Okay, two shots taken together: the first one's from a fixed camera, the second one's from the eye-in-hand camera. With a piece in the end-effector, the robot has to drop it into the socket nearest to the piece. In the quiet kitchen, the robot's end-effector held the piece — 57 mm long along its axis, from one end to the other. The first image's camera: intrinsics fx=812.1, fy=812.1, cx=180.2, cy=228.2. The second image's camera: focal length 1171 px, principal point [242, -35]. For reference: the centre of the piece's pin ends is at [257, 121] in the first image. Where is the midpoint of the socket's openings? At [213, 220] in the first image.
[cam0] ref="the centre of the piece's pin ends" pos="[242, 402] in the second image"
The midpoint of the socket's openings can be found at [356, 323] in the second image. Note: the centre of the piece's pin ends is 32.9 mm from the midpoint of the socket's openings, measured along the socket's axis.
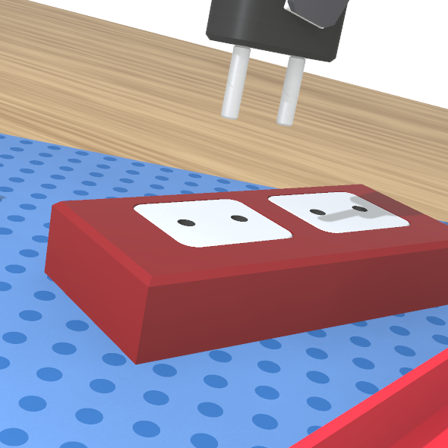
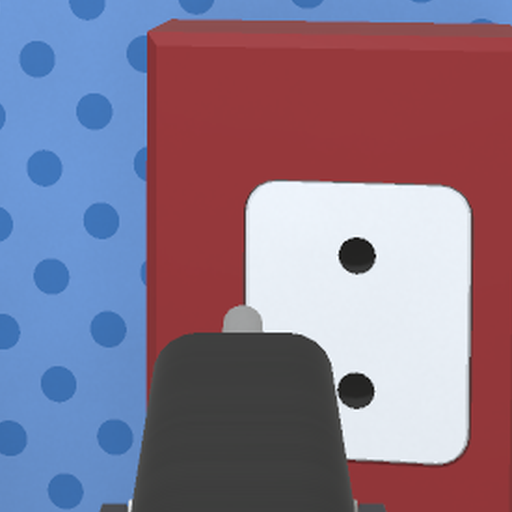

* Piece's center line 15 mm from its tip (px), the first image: [268, 64]
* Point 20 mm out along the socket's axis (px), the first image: [226, 154]
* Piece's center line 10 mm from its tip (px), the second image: [242, 450]
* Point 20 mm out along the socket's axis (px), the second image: [354, 379]
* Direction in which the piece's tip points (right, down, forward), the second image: [0.00, -0.13, 0.99]
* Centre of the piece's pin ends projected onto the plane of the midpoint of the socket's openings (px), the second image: [268, 306]
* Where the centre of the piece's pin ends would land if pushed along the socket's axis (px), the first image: [233, 237]

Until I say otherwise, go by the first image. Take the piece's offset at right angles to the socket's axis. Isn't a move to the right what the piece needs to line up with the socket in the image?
No

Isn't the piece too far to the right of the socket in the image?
Yes

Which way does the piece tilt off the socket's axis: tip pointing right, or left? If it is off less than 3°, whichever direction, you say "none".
none

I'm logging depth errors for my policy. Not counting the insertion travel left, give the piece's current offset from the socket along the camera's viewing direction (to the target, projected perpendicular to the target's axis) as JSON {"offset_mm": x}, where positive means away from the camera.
{"offset_mm": -11}

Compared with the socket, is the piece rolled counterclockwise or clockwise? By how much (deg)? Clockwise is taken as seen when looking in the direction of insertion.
0°

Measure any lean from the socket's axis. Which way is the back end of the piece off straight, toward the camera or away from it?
Away from the camera, by 8°.

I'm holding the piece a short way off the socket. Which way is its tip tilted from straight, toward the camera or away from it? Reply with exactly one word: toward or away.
toward

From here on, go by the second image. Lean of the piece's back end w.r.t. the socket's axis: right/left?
Right

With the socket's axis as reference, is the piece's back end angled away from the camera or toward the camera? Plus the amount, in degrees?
4° away
